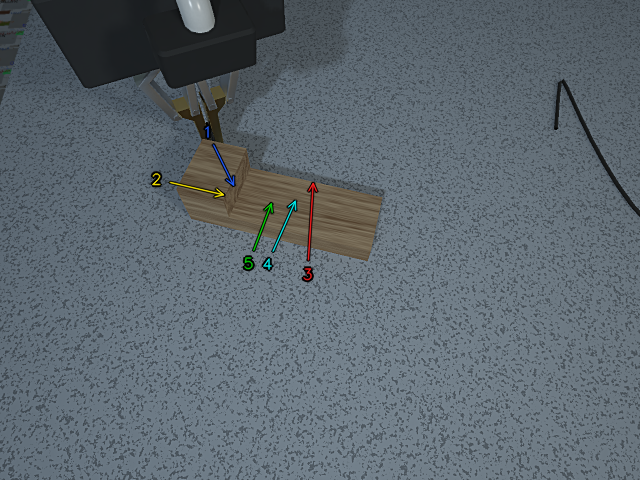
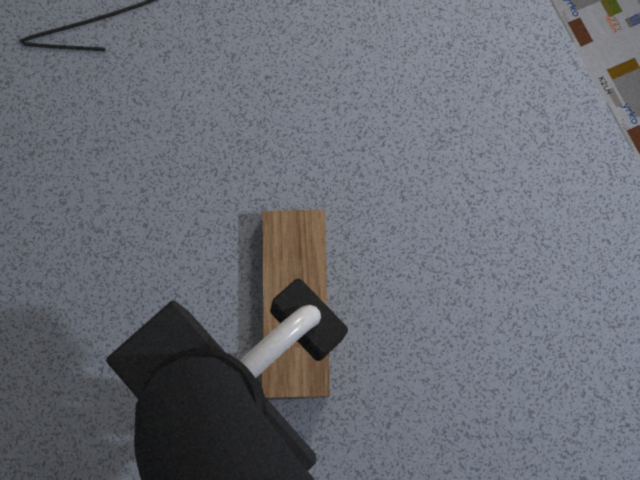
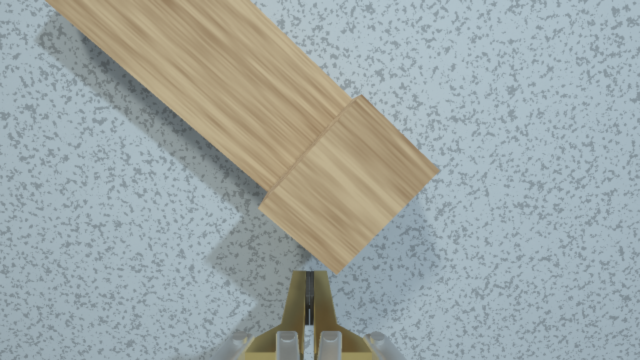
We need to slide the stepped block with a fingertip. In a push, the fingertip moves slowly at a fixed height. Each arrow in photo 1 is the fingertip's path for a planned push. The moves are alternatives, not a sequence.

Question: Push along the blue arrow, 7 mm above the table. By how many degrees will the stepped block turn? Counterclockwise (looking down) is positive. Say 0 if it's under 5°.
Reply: 11

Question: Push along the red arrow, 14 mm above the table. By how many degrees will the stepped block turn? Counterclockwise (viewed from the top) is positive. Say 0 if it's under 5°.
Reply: 40

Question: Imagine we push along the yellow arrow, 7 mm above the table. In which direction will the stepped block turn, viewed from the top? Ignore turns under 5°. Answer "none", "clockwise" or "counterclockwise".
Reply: none
